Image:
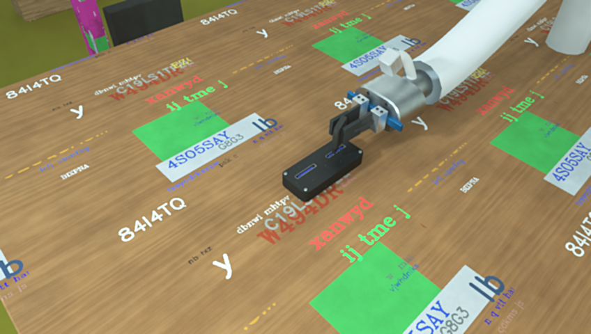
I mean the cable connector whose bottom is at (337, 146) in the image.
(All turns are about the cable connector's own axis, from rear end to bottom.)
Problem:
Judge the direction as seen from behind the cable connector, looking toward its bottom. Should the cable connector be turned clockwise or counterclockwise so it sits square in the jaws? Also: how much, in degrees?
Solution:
clockwise, 25 deg
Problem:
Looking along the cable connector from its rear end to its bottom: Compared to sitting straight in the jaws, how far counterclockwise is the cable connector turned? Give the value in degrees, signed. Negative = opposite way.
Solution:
25
